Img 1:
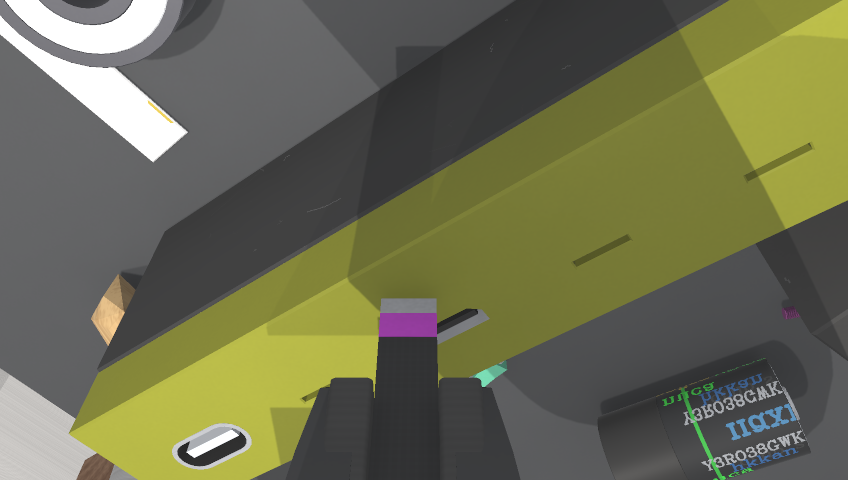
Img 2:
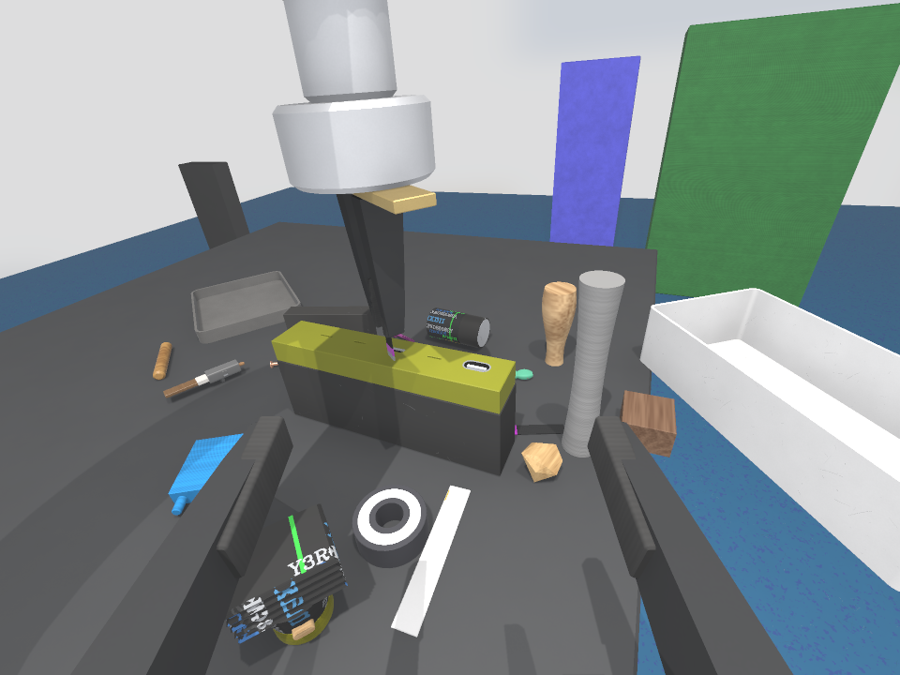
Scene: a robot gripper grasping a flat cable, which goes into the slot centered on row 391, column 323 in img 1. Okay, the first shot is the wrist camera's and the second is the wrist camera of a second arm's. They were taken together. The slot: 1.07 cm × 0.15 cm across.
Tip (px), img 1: (408, 300)
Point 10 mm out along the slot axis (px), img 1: (317, 430)
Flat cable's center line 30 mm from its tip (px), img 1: (405, 430)
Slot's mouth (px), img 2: (434, 357)
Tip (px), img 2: (391, 357)
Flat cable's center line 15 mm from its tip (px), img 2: (388, 339)
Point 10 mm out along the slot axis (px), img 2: (433, 345)
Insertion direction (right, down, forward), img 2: [0.06, 0.85, 0.52]
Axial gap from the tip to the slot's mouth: 0 mm
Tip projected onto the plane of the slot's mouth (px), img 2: (391, 357)
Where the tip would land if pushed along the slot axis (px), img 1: (408, 300)
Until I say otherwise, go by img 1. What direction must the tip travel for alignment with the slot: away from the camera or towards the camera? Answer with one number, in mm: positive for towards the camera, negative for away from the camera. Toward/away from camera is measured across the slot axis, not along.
-27
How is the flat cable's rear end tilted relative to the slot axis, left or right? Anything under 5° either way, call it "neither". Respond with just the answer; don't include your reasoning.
neither
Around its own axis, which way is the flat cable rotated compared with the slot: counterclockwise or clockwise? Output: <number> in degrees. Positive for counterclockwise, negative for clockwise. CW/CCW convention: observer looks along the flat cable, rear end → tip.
-35
